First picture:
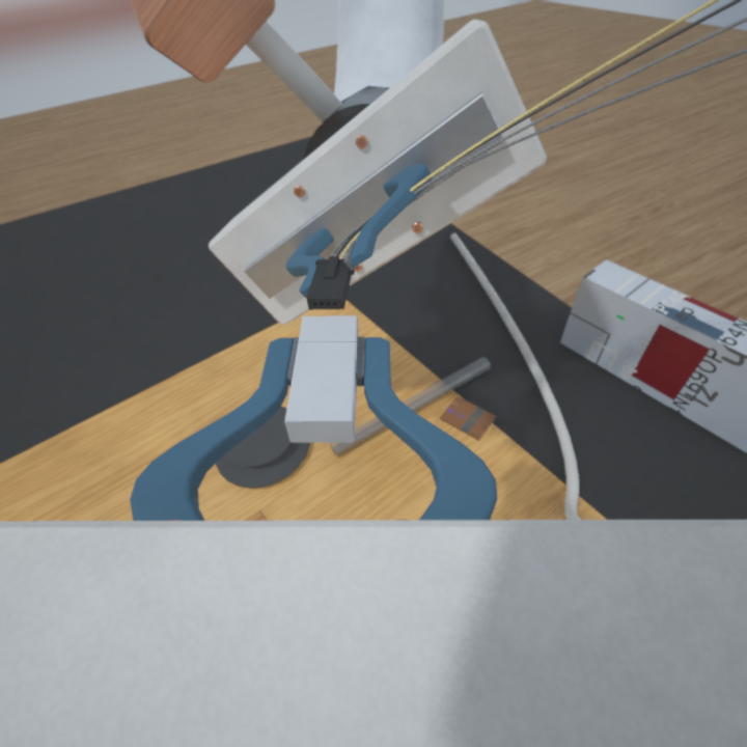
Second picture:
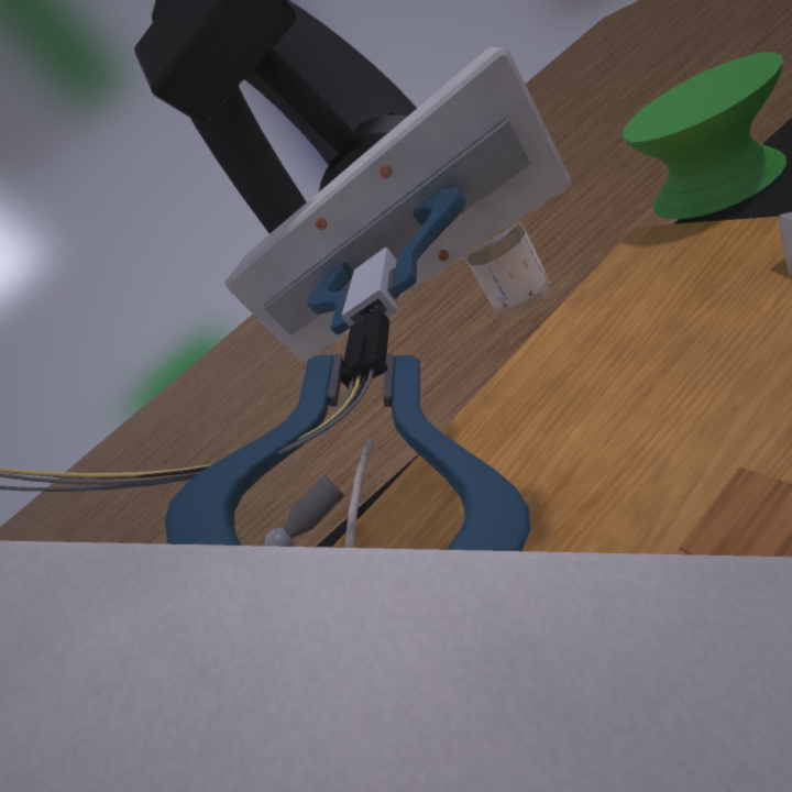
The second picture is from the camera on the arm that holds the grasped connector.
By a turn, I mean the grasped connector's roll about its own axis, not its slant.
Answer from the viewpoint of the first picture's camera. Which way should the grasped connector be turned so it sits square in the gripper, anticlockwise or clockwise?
Anticlockwise
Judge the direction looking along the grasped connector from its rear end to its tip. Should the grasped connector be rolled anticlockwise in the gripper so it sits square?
No
